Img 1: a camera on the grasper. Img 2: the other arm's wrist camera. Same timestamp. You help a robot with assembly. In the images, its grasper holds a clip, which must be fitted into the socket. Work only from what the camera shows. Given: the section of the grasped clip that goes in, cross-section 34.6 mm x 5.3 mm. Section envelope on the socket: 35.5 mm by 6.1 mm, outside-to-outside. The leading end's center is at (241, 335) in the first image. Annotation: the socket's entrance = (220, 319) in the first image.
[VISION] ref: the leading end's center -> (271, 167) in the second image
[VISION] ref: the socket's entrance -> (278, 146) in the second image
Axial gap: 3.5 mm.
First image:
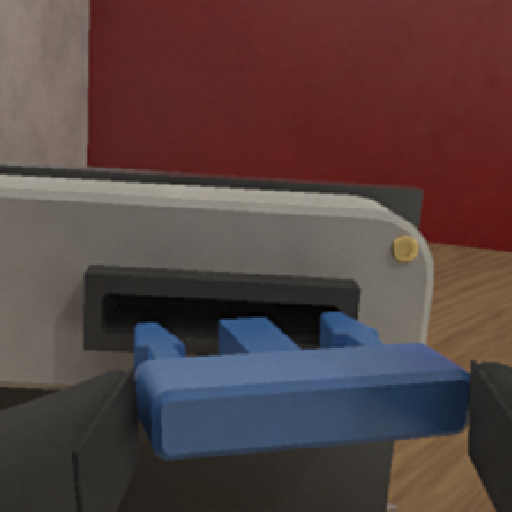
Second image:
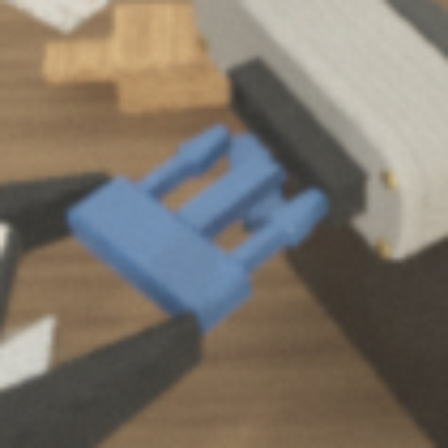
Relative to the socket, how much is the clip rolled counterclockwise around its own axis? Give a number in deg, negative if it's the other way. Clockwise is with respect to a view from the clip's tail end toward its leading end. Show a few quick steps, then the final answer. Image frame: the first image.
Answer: Across its leading end, its midline runs from (135, 342) to (342, 329)
Matched to the socket, that would run from (135, 335) to (341, 336)
So it's rolled about 4° counterclockwise
Answer: +4

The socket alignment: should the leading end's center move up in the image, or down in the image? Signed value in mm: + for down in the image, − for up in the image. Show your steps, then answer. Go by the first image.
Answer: Leading end at (241, 335), socket at (220, 319)
Gap along the axis ≈ 3.5 mm
Pushed straight in, it lands at (240, 330)
Its miss has a component of 11.1 px down in the image
Scale that way ≈ 6.61 px/mm
Offset = 11.1 / 6.61 = 1.7 mm
Answer: -1.7

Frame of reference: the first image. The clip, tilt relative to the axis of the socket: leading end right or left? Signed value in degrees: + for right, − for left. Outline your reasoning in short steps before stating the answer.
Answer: Leading end at (241, 335)
30 mm back along its center line: (301, 396)
If it were straight, that would be at (248, 388)
The difference has a component of 52.7 px right
At about 8.31 px/mm, that's 52.7 / 8.31 = 6.3 mm
Its tail end leans asin(6.3 / 30) = 12° that way, so its leading end points left
Answer: -12

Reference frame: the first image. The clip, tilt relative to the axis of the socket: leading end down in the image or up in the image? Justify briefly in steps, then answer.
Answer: Leading end at (241, 335)
30 mm back along its center line: (301, 396)
If it were straight, that would be at (248, 388)
The difference has a component of 9.9 px down in the image
At about 8.04 px/mm, that's 9.9 / 8.04 = 1.2 mm
Its tail end leans asin(1.2 / 30) = 2° that way, so its leading end points up in the image
Answer: up
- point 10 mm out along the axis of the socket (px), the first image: (221, 333)
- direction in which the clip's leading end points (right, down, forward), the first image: [-0.23, -0.35, 0.91]
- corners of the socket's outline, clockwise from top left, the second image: (233, 85), (325, 191), (325, 211), (235, 106)
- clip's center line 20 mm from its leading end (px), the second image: (198, 222)
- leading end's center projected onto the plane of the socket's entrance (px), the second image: (285, 160)
